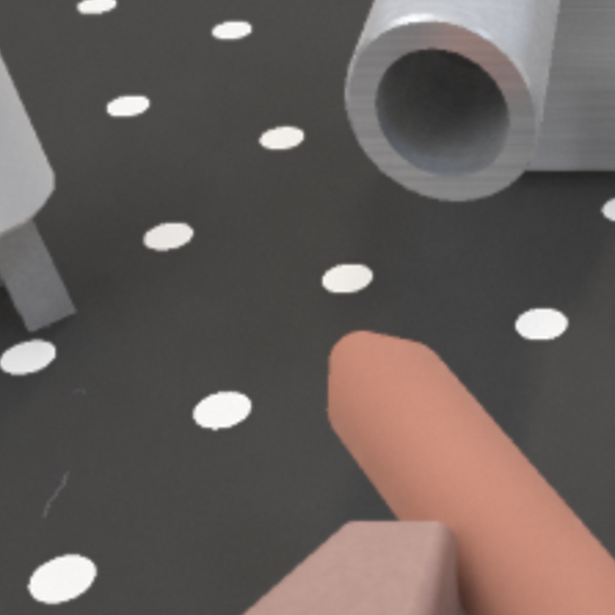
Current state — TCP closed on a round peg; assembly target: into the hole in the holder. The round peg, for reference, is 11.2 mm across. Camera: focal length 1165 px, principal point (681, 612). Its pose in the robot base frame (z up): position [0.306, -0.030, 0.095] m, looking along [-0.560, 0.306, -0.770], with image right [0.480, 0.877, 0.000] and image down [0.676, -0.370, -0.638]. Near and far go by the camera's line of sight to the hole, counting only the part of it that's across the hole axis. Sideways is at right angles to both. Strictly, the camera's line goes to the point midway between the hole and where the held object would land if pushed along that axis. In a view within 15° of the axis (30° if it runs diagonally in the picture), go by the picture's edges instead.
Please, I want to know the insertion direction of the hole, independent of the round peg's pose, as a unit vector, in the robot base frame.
[-0.88, 0.48, 0.00]
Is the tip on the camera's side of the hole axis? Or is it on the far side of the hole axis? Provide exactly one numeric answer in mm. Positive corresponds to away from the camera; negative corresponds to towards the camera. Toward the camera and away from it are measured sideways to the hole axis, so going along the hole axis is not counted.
11.6
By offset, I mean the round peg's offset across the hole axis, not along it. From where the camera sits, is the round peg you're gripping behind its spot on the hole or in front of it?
Behind
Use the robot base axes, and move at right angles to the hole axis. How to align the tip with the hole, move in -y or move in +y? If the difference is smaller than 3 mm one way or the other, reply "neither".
+y
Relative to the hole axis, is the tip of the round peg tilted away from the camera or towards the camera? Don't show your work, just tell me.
away
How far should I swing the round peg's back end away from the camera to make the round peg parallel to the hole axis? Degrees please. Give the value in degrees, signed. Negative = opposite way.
16
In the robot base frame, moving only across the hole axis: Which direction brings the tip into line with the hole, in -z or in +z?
+z
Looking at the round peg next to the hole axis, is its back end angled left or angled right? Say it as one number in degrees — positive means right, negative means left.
30
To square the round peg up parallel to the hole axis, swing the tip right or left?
right
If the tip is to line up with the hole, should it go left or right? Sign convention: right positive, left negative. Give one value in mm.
1.7
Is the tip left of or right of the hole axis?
left
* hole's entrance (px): (443, 115)
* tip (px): (357, 357)
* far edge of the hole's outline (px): (427, 172)
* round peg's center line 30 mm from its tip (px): (515, 556)
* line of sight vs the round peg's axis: 38°
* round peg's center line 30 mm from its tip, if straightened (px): (286, 610)
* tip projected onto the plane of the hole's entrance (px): (399, 208)
